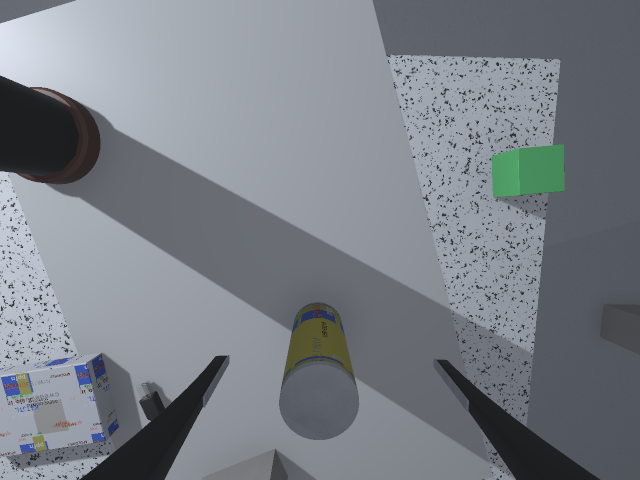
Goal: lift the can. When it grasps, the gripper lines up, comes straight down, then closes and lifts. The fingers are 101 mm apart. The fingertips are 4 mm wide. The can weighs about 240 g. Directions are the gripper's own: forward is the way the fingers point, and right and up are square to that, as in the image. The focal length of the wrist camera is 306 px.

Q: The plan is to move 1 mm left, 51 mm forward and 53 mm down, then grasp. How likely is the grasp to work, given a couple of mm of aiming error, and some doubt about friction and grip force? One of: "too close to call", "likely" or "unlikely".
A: likely

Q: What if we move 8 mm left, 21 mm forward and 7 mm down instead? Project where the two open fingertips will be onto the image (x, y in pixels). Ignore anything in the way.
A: (225, 352) and (403, 355)

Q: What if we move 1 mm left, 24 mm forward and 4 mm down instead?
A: (239, 346) and (415, 349)

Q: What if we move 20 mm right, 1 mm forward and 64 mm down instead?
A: (268, 475) and (461, 478)

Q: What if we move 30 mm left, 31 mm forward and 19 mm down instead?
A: (192, 362) and (361, 365)

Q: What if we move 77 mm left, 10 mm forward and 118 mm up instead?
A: (74, 111) and (284, 118)

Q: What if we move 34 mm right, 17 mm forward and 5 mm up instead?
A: (300, 337) and (483, 340)

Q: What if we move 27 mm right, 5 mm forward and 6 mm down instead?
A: (285, 366) and (480, 369)

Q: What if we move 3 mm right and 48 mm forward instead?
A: (254, 322) and (409, 325)
